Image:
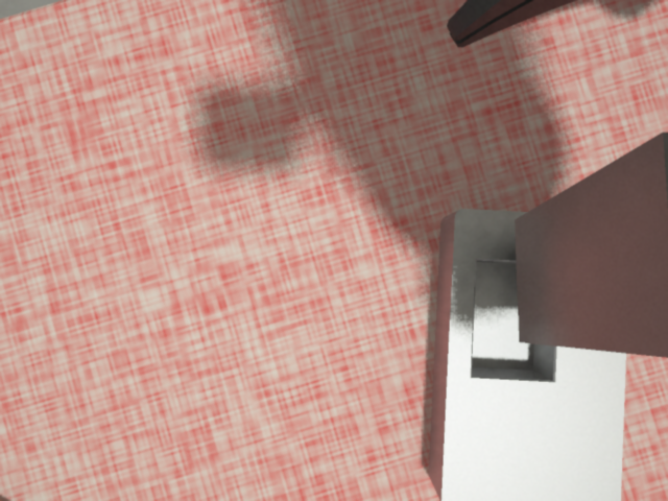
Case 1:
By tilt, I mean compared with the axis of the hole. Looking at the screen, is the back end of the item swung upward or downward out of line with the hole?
upward
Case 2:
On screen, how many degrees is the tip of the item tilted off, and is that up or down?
5°, down
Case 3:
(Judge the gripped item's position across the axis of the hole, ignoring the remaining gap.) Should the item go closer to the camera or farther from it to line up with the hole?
Closer
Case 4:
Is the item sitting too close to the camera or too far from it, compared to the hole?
Too far
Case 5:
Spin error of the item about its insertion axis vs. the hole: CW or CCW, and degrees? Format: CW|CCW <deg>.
CCW 3
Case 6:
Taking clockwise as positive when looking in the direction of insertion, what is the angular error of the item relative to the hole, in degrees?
-3°
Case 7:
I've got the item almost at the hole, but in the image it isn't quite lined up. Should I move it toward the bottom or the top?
bottom
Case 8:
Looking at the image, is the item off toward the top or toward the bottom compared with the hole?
It's off toward the top of the image.
